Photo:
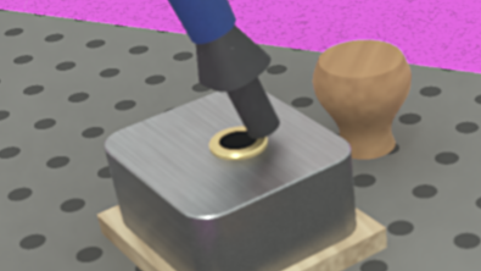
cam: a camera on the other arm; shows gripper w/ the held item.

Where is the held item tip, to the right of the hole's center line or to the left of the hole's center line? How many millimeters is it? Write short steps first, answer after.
Tip at [264, 128], hole at [237, 140]
Gap along the axis ≈ 1.4 mm
Pushed straight in, it lands at [265, 133]
Its miss has a component of 28.4 px right
Scale that way ≈ 3.81 px/mm
Offset = 28.4 / 3.81 = 7.5 mm
=> 7.5 mm right

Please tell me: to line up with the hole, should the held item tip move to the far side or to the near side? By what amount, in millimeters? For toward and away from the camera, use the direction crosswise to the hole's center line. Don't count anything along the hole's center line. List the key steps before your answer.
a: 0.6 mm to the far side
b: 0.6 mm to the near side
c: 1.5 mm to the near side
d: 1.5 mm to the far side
Tip at [264, 128], hole at [237, 140]
Gap along the axis ≈ 1.4 mm
Pushed straight in, it lands at [265, 133]
Its miss has a component of 2.9 px to the far side
Scale that way ≈ 1.89 px/mm
Offset = 2.9 / 1.89 = 1.5 mm
=> c

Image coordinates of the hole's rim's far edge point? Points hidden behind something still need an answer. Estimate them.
[236, 130]

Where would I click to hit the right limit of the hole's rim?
[257, 137]

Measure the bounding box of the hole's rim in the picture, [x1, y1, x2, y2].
[218, 130, 257, 150]

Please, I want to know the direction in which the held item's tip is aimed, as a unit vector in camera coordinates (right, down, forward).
[0.36, 0.68, 0.64]

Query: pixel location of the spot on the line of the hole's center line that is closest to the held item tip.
[237, 135]
